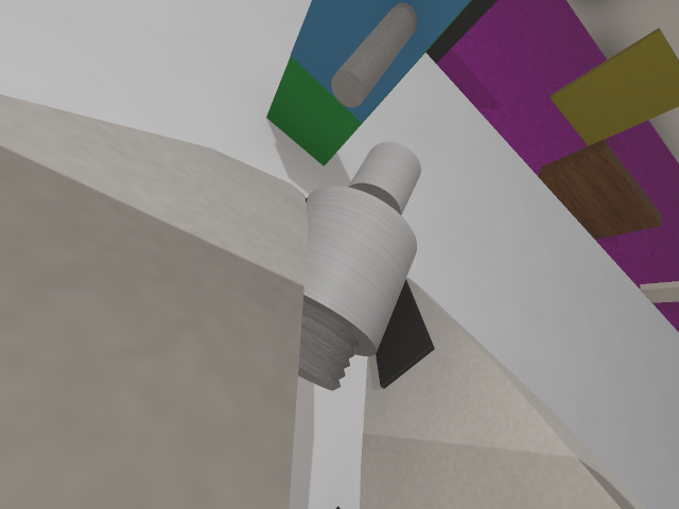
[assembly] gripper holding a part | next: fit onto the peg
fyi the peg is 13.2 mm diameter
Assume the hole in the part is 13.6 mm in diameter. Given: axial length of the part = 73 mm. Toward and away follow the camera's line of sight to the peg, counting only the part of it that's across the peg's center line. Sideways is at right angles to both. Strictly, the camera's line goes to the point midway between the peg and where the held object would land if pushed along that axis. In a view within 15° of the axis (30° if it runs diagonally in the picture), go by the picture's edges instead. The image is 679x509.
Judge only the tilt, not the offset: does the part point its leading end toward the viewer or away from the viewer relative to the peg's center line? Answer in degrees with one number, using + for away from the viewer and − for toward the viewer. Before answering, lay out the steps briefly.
If it were straight, the part would be seen about 45° from end-on
It's seen about 44° from end-on
Its tail end leans 45 - 44 = 1° toward the viewer, so its leading end points away from the viewer
Final answer: 1

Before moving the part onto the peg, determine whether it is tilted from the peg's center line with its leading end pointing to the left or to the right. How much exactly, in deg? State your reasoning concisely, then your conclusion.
Leading end at [393, 165]
50 mm back along its center line: [329, 284]
If it were straight, that would be at [326, 285]
The difference has a component of 1.3 px to the right
At about 3.62 px/mm, that's 1.3 / 3.62 = 0.4 mm
Its tail end leans asin(0.4 / 50) = 0° that way
Final answer: 0°

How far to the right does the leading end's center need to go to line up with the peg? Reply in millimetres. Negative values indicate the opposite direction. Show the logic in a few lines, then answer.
Leading end at [393, 165], peg at [347, 89]
Gap along the axis ≈ 16.5 mm
Pushed straight on, it lands at [410, 136]
Its miss has a component of 78.1 px to the right
Scale that way ≈ 2.78 px/mm
Offset = 78.1 / 2.78 = 28.1 mm
Final answer: -28.1

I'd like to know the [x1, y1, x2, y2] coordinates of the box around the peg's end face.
[331, 70, 364, 107]

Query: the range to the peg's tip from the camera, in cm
12.0 cm

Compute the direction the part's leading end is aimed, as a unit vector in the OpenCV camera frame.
[0.43, -0.78, 0.45]

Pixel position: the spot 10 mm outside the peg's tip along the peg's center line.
[335, 105]

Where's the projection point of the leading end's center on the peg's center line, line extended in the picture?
[326, 116]
